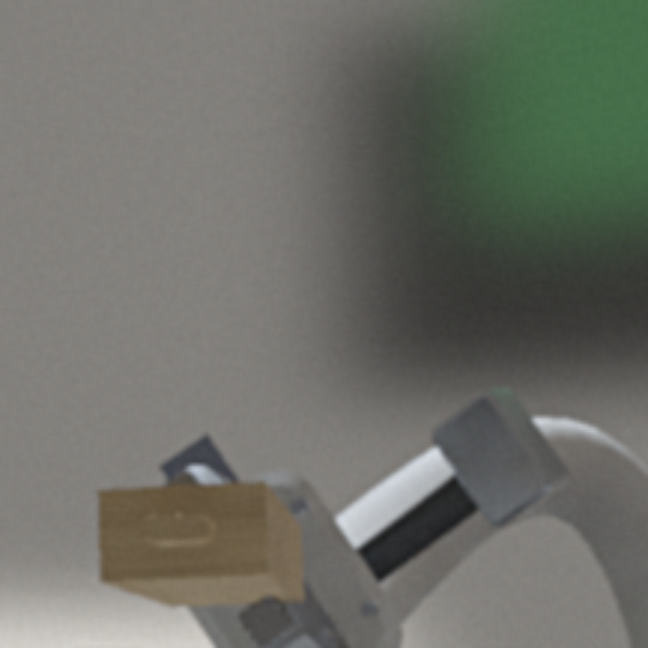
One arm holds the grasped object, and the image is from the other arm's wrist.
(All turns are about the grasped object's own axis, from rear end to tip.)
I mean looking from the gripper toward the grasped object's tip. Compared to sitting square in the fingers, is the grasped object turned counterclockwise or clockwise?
Counterclockwise
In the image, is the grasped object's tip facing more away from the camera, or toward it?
Toward
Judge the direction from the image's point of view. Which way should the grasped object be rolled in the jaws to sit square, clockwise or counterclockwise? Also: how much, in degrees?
32° counterclockwise
